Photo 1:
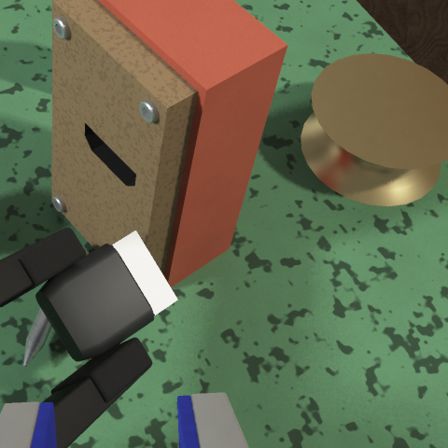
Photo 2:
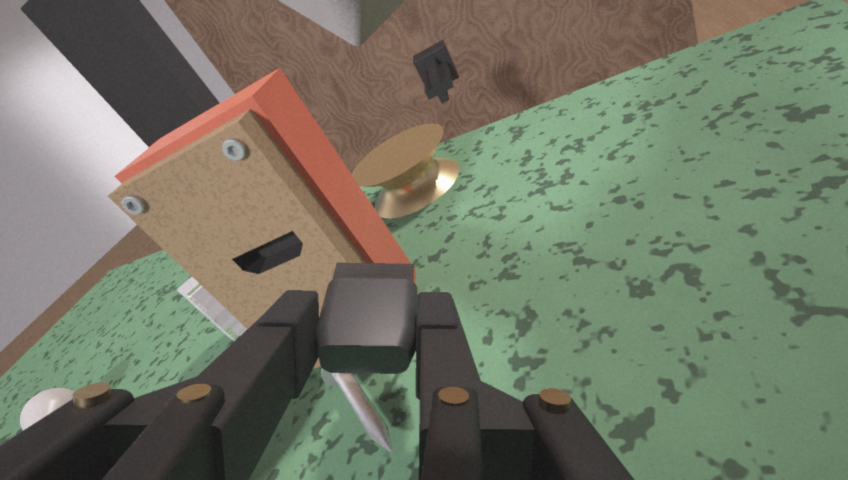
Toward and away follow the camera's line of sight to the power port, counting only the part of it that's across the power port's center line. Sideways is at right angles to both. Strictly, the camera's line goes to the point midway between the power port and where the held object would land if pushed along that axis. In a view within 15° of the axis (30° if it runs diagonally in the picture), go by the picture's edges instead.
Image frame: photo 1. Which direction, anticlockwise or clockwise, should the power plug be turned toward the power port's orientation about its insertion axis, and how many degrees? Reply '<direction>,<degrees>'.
anticlockwise,28
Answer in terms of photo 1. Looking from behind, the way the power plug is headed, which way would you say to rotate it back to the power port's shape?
Counterclockwise.
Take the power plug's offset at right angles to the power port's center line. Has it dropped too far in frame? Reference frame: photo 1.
Yes
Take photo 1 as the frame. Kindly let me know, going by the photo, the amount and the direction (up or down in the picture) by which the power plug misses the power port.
Down, 34.1 mm
